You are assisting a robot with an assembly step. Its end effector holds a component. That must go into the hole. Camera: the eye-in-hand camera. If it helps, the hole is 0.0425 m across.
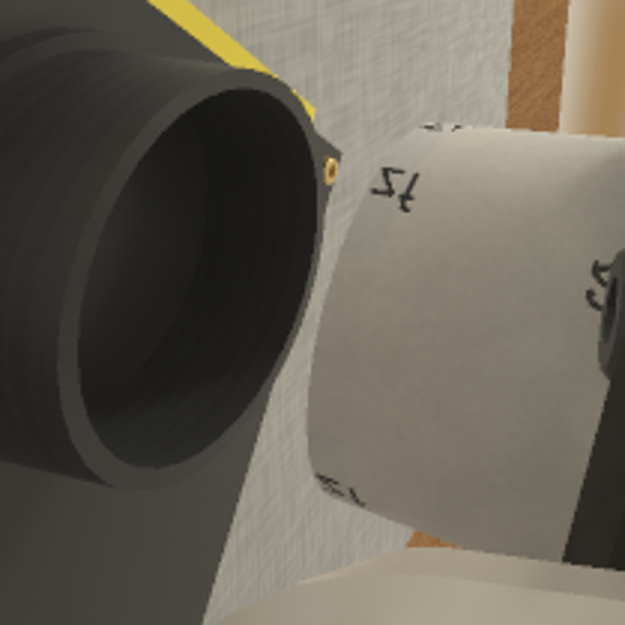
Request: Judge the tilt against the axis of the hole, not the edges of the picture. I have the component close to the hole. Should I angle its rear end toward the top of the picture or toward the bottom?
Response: Top
